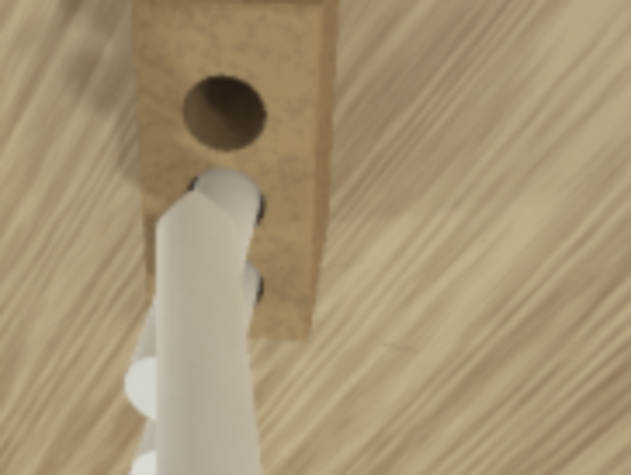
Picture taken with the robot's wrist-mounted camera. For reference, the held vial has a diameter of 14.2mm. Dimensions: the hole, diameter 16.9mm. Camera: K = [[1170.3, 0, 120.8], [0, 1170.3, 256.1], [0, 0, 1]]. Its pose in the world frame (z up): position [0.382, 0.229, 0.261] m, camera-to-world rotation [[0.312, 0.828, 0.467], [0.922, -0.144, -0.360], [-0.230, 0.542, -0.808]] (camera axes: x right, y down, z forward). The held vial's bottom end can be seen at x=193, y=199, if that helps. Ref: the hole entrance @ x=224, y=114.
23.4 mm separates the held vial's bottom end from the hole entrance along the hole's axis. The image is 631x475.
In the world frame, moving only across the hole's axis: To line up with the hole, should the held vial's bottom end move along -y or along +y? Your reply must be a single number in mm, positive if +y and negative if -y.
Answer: 3.6
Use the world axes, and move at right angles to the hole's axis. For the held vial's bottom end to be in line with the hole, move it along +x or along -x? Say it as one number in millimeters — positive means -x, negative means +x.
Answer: 5.4
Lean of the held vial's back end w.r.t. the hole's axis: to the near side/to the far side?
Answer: near side
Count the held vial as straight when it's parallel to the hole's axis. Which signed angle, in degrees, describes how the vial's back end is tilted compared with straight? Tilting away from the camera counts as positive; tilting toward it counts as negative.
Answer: -4°
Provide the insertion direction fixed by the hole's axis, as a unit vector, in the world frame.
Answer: [0.00, 0.00, -1.00]
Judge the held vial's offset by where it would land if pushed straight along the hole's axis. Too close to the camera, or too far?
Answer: Too far.
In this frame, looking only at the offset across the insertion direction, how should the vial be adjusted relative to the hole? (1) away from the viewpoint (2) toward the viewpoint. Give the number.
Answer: 2
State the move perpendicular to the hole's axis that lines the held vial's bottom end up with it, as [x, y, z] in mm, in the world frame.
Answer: [-5.4, 3.6, 0.0]
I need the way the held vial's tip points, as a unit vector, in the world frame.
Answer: [-0.05, -0.20, -0.98]
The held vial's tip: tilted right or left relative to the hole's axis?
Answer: left
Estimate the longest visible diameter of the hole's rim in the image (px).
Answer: 85
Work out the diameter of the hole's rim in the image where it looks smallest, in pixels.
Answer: 75
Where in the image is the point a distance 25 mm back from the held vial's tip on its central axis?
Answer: x=197, y=273
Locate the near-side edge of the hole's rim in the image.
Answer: x=237, y=77
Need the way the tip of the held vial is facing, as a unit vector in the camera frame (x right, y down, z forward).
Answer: [0.02, -0.55, 0.84]
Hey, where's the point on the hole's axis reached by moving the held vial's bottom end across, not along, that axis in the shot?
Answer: x=203, y=170
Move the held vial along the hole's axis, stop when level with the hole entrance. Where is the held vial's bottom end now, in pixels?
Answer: x=214, y=141
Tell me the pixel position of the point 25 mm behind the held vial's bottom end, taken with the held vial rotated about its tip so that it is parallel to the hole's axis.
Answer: x=166, y=273
